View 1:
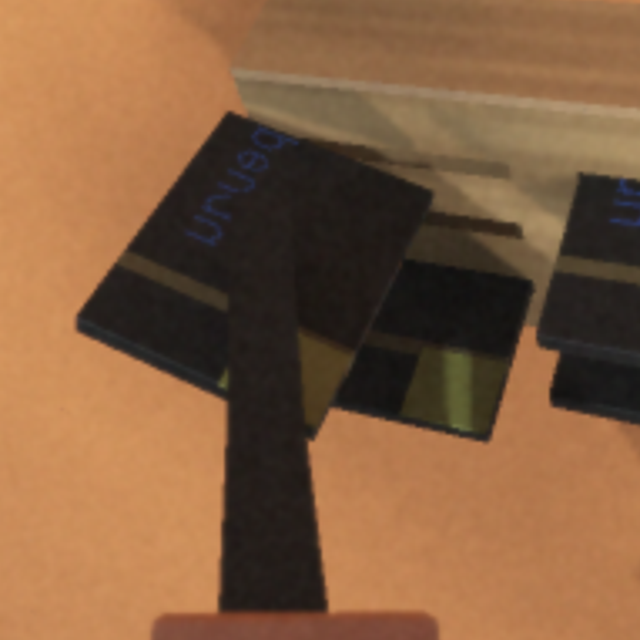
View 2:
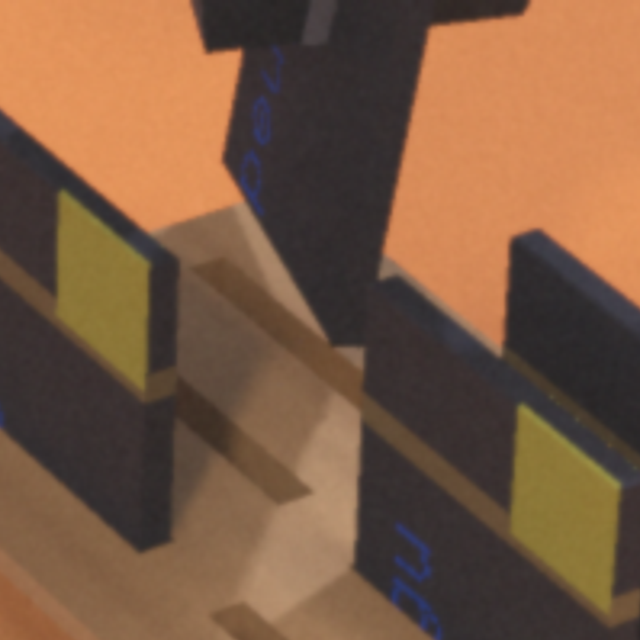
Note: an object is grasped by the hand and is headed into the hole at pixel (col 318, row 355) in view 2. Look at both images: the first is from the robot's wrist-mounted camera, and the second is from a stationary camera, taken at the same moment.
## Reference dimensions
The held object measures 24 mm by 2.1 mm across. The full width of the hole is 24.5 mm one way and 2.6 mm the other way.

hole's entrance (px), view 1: [398, 157]
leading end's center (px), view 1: [328, 155]
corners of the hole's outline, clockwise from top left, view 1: [292, 136], [508, 163], [511, 180], [298, 152]
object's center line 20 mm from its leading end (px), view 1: [248, 284]
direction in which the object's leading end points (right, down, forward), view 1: [0.42, -0.52, 0.74]
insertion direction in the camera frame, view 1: [0.38, -0.66, 0.65]
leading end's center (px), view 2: [290, 254]
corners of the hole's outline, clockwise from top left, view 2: [188, 267], [224, 256], [452, 446], [416, 458]
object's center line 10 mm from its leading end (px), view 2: [320, 106]
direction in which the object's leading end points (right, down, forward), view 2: [-0.16, 0.84, 0.52]
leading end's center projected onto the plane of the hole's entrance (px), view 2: [288, 294]
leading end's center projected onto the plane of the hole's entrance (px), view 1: [337, 136]
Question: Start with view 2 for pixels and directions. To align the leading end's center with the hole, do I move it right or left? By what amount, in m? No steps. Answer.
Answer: 0.002 m right
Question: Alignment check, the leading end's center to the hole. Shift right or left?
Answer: right
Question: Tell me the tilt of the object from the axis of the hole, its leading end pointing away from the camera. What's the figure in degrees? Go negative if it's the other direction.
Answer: -6
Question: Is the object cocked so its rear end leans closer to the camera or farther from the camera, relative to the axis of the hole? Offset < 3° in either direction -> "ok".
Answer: farther
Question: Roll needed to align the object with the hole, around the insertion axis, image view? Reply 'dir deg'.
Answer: ccw 18
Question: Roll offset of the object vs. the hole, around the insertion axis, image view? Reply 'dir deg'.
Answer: cw 18
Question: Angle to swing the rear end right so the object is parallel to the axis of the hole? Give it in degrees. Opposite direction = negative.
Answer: -8
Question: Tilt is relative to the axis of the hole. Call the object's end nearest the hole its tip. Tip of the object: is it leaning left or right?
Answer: Left.
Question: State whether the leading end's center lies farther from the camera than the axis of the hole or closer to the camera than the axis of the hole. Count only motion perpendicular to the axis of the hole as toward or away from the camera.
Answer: farther
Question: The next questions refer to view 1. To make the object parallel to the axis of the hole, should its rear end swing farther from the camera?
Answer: yes
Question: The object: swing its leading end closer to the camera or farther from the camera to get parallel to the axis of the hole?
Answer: closer
